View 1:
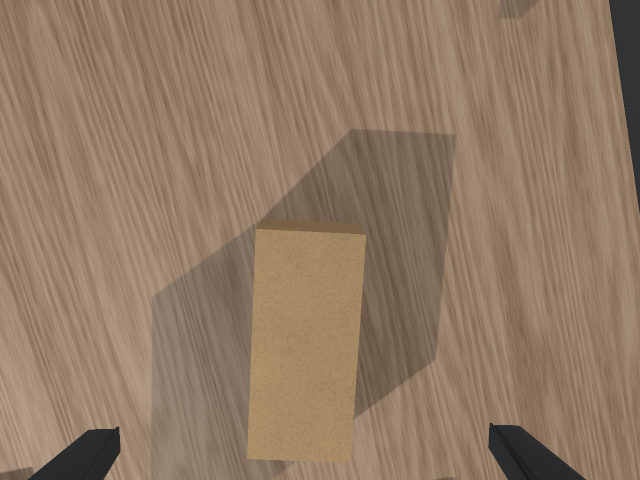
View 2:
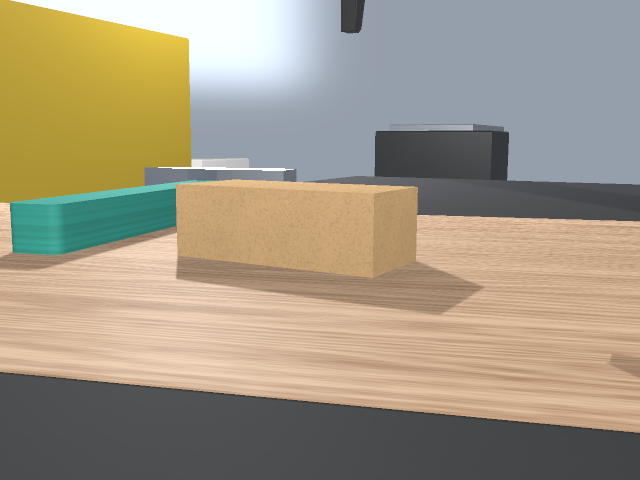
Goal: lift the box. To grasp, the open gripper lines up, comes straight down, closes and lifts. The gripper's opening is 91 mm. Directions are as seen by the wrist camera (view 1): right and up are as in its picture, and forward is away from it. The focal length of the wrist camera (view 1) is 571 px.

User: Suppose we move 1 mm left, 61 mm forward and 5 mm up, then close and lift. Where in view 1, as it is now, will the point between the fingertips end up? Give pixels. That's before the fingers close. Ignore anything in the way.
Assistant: (307, 362)

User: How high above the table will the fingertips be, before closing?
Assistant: 31 mm

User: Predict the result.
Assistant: The fingers miss it, and close on air.
